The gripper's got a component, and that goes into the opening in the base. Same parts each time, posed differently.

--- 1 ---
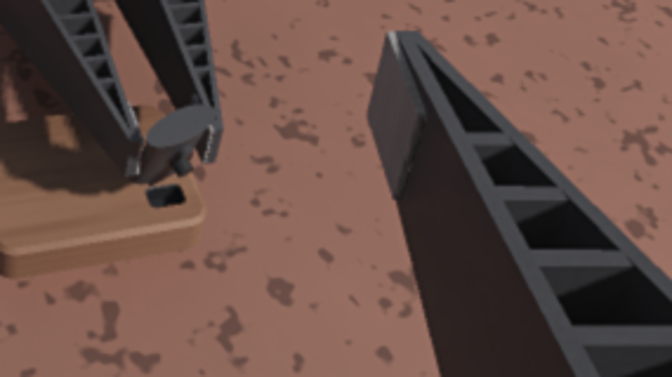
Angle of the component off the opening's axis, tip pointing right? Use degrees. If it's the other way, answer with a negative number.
-8
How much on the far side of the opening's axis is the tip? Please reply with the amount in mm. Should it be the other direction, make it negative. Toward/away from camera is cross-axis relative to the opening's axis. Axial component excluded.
-2.3
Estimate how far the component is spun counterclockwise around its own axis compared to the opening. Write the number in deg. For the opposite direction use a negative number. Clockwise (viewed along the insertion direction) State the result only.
+18
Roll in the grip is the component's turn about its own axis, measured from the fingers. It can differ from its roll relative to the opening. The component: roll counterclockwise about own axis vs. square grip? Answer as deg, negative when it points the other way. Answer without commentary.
+18
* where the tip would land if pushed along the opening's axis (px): (151, 198)

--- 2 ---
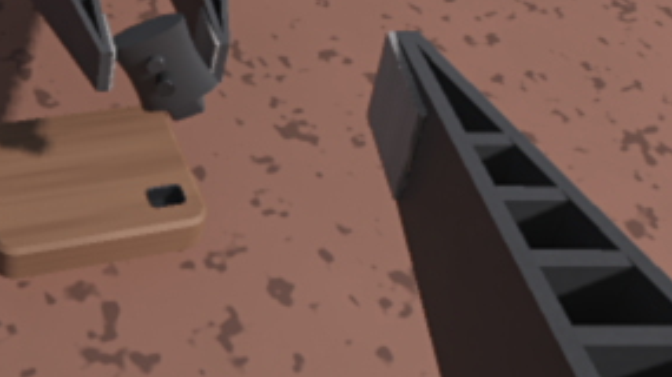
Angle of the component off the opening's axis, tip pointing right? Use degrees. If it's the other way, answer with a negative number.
+32
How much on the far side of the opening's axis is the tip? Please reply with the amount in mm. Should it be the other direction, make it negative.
-3.6
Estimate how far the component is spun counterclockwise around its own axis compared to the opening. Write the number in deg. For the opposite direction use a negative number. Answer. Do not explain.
-16
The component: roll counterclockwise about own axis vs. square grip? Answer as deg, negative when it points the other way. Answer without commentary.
-15
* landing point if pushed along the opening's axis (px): (167, 205)

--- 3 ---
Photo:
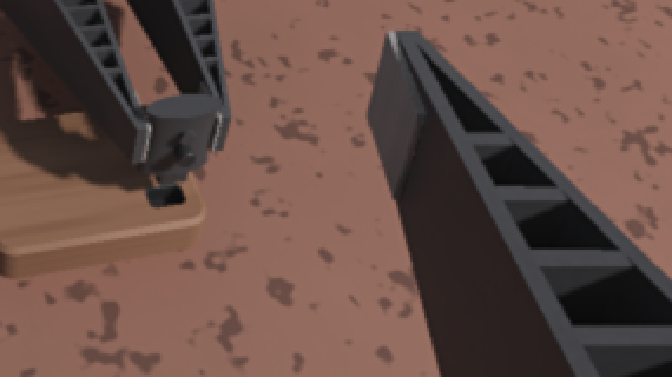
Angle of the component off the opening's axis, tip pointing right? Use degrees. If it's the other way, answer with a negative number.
0
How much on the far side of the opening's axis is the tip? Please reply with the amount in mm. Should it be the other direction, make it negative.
0.0
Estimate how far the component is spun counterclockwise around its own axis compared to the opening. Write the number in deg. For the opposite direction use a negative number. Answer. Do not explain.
0
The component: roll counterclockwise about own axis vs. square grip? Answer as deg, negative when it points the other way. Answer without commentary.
0
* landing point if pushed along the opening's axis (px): (165, 195)

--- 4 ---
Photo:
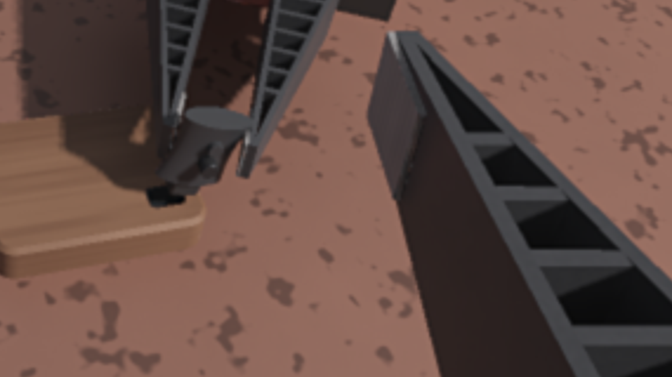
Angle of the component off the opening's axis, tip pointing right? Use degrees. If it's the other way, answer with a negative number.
-13
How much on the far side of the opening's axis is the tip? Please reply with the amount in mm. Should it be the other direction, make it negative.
+1.0
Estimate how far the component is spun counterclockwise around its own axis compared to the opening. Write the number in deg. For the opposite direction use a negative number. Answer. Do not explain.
-2
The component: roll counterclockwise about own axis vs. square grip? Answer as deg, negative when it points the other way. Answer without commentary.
+28
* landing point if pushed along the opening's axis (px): (178, 196)

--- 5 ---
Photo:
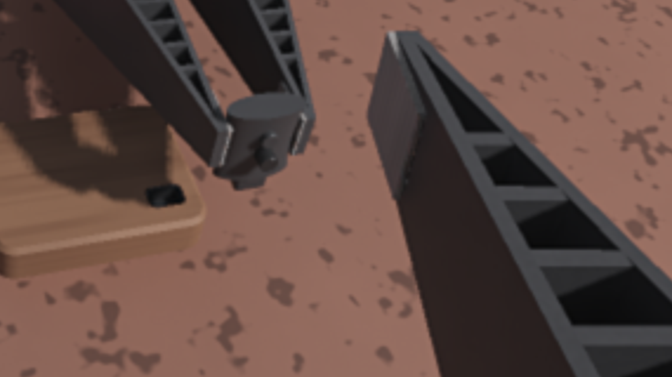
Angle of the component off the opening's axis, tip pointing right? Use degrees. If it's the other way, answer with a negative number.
+1
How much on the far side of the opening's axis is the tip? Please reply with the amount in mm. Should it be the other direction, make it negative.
-7.1
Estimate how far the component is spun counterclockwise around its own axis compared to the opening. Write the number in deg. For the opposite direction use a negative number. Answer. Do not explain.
0
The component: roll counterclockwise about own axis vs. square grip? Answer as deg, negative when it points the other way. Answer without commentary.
0
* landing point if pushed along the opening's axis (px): (230, 232)

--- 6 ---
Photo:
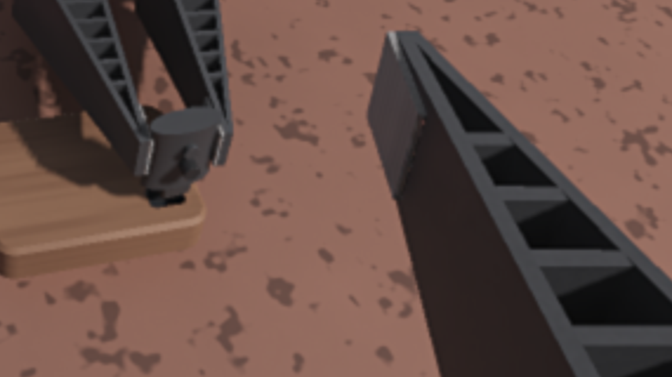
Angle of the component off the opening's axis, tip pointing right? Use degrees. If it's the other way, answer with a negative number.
0
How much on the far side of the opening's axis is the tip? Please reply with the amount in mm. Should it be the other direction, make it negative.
-0.1
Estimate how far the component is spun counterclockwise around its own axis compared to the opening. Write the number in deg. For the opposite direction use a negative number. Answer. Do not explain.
+6
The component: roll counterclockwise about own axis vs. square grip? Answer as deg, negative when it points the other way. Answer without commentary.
+8
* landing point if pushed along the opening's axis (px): (170, 197)

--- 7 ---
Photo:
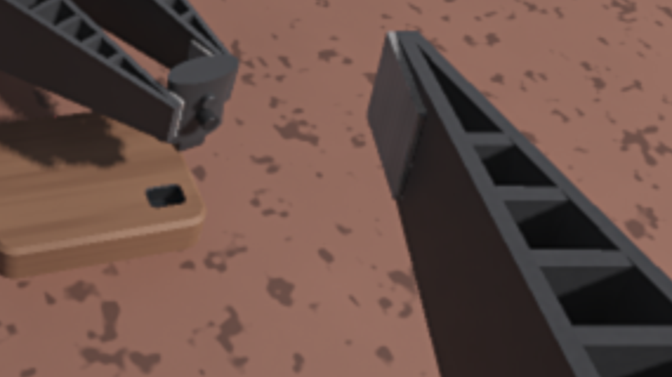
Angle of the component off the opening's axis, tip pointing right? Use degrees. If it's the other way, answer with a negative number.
-1
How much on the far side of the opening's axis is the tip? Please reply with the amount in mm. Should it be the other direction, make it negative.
+3.4
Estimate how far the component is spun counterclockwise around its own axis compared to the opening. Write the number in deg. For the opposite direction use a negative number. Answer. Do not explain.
+12
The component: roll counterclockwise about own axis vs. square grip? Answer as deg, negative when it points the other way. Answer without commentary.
-17
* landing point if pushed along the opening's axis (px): (175, 189)

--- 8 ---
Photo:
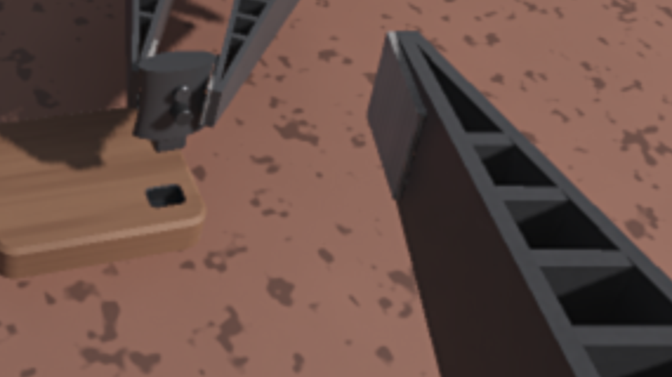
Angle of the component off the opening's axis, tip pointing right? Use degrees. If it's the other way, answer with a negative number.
+4
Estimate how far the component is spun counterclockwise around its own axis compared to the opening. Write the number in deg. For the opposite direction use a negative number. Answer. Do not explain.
+2
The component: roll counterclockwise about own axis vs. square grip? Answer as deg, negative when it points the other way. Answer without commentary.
+31
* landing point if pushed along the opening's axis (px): (157, 194)
